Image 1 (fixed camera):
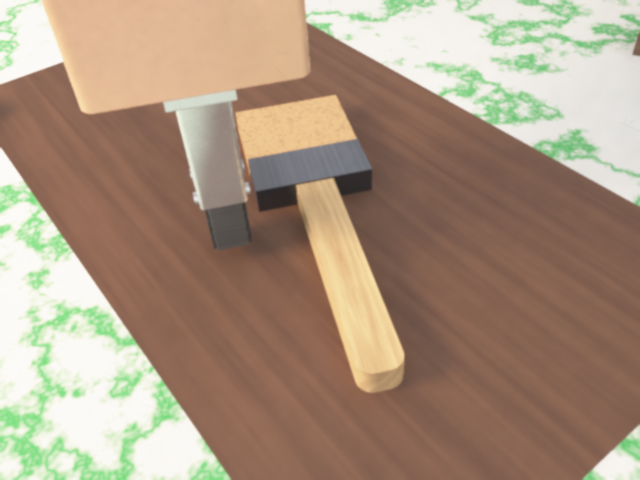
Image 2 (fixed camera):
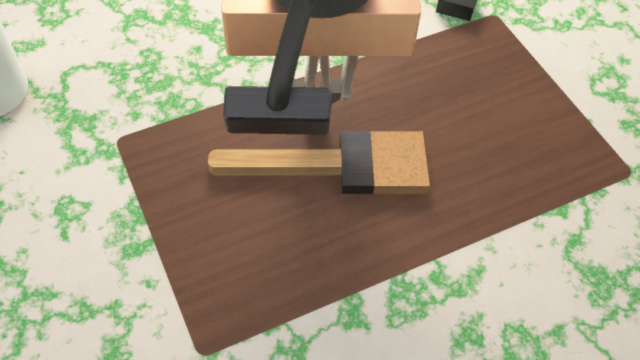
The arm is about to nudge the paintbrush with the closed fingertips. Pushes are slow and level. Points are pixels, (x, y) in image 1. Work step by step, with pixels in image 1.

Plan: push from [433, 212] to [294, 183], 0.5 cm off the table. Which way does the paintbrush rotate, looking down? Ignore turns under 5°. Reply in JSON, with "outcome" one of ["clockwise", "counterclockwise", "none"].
Center of mass: [314, 188]
Looking along the push, its line passes 0.1 cm right of the center of mass.
That leaves almost no lever to turn it.
Answer: {"outcome": "none"}
